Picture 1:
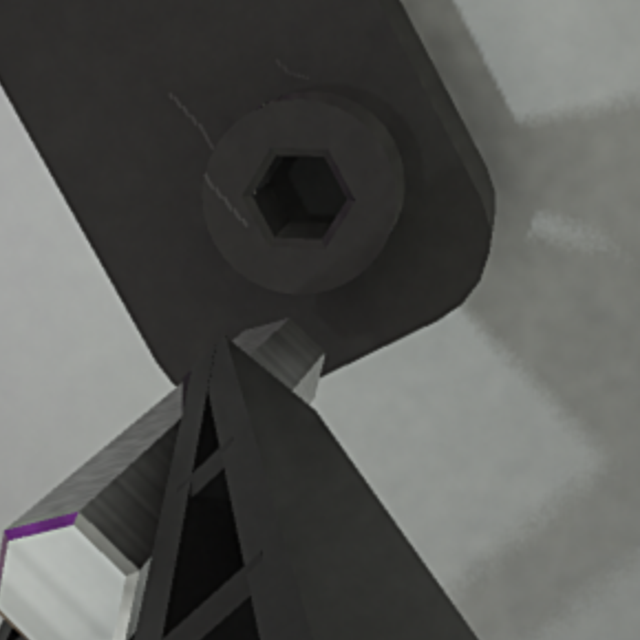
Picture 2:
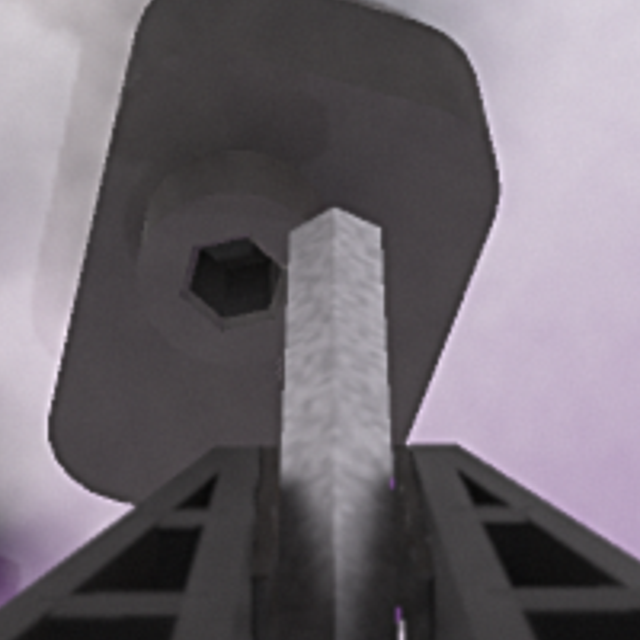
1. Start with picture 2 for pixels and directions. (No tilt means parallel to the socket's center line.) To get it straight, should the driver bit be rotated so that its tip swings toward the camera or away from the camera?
Away from the camera
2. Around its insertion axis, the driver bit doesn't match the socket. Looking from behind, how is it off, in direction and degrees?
Counter-clockwise by 19°
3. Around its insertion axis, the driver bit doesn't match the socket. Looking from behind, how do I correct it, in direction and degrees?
Clockwise by 19°
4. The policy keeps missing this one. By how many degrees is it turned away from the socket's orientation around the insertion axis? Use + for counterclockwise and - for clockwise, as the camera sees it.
19°
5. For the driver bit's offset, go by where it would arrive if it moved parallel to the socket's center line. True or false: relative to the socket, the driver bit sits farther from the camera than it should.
False
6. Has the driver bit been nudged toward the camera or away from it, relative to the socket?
Toward it
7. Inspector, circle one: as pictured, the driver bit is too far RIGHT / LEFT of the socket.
Right
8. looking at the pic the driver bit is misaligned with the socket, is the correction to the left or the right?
to the left
